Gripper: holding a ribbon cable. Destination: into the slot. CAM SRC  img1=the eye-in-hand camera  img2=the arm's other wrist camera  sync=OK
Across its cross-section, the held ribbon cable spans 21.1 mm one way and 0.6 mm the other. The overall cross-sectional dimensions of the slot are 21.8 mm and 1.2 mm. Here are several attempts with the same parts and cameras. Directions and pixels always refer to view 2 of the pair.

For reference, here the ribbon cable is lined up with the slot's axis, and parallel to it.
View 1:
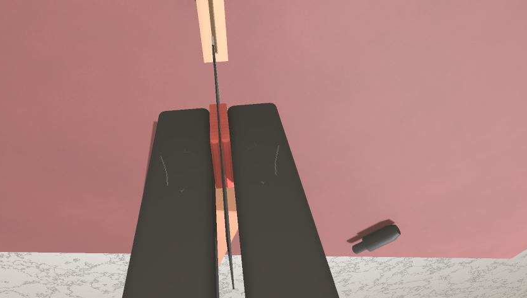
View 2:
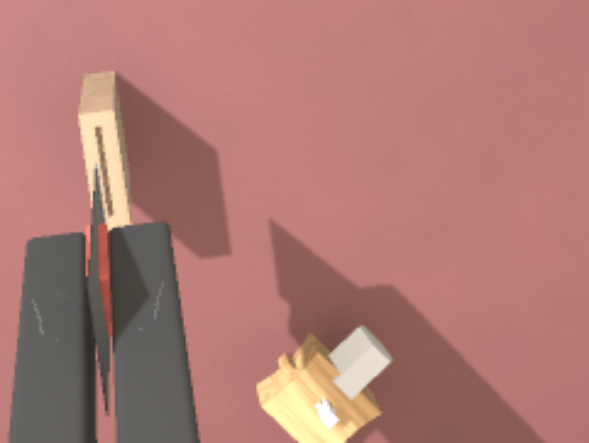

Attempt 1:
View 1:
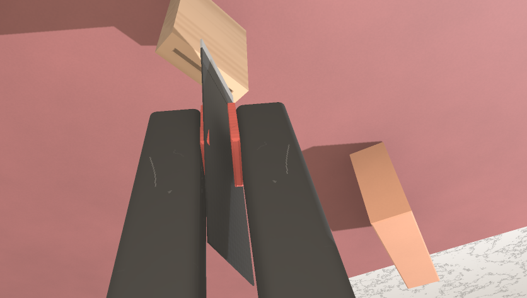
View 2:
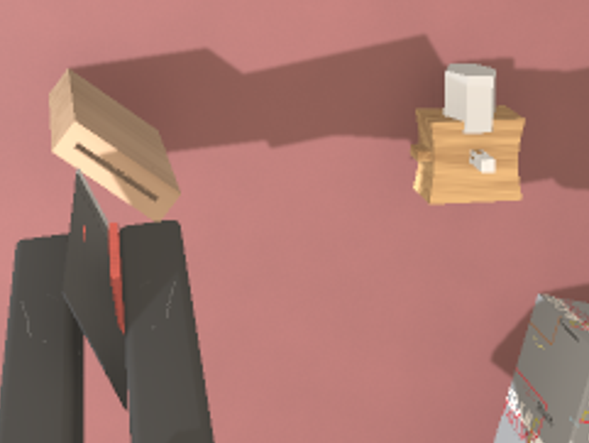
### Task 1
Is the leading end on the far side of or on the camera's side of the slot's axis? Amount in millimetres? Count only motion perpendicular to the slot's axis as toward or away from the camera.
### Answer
Far side, 4.9 mm

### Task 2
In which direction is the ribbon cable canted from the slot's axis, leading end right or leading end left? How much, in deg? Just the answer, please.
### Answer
Right, 4°

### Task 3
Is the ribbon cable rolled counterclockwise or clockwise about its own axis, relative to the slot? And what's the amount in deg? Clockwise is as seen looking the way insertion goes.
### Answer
Clockwise, 26°

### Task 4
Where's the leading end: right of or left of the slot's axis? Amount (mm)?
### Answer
Left, 4.9 mm
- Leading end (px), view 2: [100, 210]
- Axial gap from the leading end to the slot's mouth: 6.6 mm

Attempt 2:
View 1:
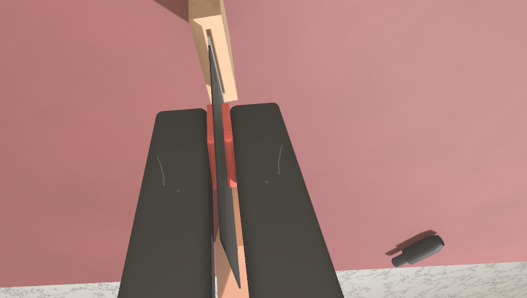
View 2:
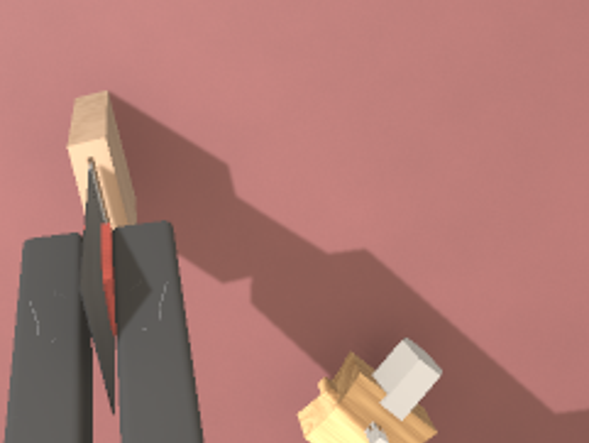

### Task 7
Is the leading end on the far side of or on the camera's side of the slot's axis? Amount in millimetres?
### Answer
0.0 mm

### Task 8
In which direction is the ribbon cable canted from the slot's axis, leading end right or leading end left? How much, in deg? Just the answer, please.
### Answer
0°

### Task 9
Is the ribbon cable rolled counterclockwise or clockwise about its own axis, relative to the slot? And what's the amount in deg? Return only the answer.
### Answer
0°

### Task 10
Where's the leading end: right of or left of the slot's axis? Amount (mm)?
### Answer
Left, 0.1 mm
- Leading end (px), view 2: [102, 210]
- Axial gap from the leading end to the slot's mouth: 2.6 mm

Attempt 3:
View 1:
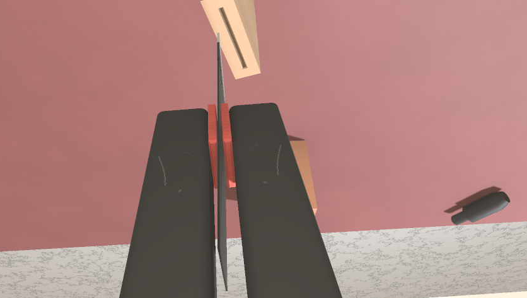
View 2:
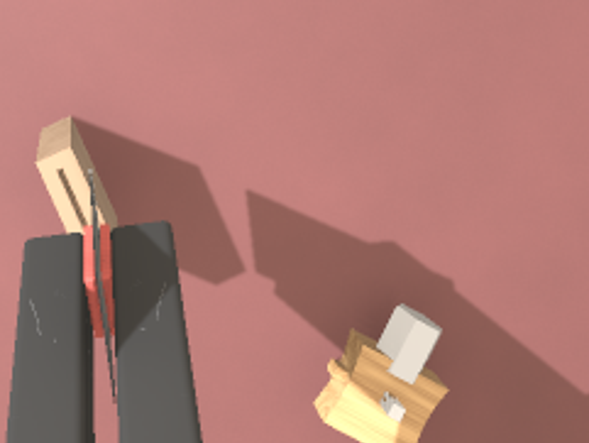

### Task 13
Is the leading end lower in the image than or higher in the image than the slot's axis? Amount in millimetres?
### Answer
Higher, 1.8 mm

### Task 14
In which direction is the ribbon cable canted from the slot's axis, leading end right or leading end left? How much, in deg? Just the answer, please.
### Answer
0°

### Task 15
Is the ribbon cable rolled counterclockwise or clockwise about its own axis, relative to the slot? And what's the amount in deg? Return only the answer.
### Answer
Clockwise, 16°

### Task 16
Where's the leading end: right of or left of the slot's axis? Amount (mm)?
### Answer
Right, 3.4 mm
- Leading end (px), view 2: [96, 217]
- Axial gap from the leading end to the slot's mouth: 9.1 mm

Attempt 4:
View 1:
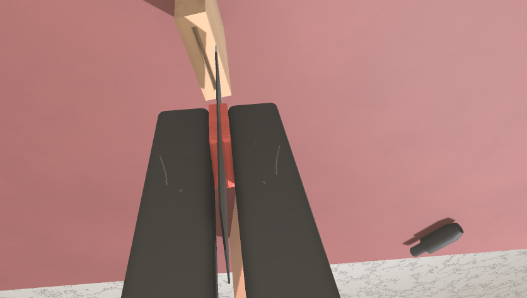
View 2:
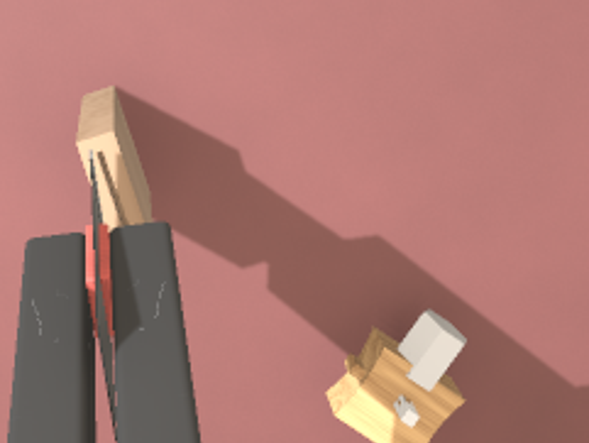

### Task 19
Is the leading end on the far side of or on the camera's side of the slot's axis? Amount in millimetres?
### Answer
Camera's side, 2.7 mm

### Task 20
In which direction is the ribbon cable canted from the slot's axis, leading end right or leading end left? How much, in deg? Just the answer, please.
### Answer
Left, 3°

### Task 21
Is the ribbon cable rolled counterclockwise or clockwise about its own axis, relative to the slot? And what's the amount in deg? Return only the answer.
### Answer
Clockwise, 10°

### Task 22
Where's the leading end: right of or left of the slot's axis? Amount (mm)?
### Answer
Left, 3.9 mm
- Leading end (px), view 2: [97, 195]
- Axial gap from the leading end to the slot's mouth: 5.2 mm

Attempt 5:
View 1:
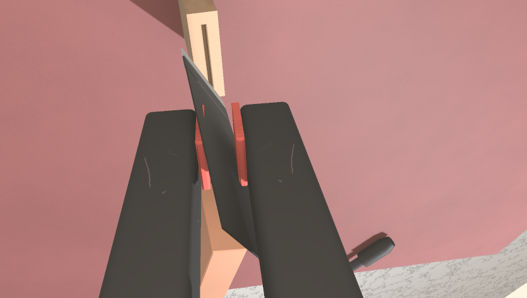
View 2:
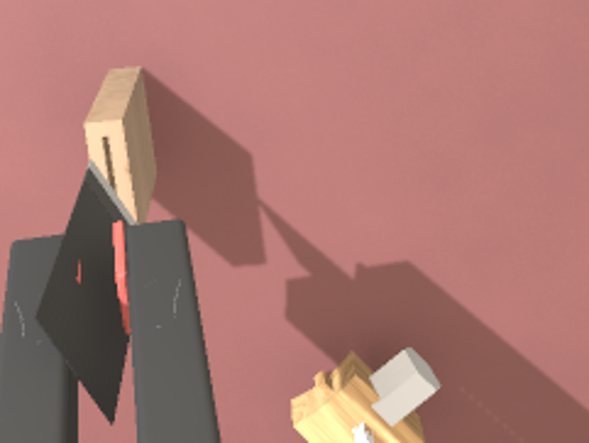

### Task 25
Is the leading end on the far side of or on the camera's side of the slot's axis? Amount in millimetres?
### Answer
Camera's side, 1.2 mm

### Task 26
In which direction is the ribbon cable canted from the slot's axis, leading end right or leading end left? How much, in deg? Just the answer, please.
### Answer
Left, 1°

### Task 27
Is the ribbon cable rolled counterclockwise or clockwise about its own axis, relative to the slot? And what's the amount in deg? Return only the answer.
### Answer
Counterclockwise, 26°

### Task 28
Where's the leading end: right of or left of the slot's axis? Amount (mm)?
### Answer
Right, 2.4 mm
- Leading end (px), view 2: [119, 200]
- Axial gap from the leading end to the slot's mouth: 8.7 mm
